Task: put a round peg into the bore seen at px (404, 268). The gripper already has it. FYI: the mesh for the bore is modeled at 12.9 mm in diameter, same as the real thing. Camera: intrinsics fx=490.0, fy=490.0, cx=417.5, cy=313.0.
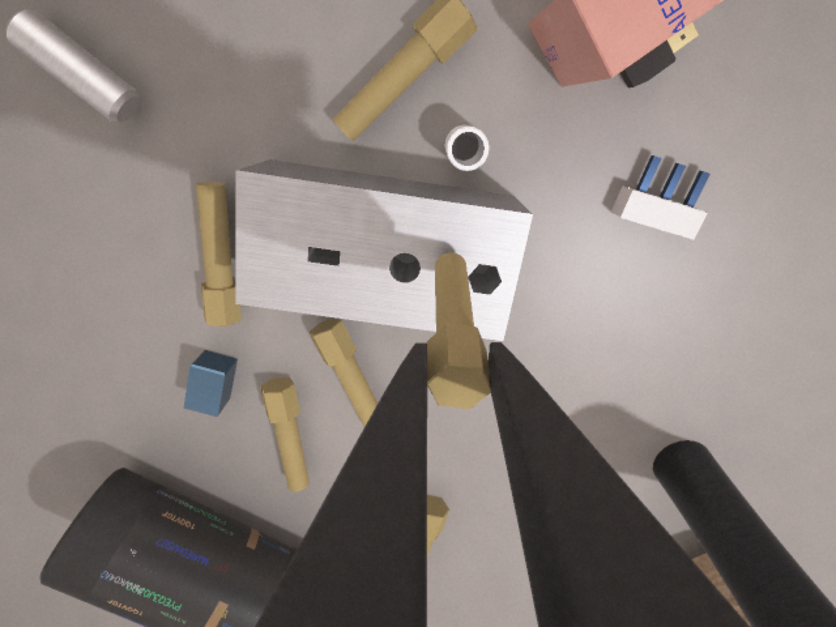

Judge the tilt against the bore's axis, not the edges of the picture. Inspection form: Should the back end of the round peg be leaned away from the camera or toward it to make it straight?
The back end should be leaned 13° toward the camera.
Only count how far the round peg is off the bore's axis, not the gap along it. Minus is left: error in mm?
18.6 mm
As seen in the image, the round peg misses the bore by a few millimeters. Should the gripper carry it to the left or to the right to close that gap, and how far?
To the left, 18.6 mm
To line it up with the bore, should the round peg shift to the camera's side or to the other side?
the other side
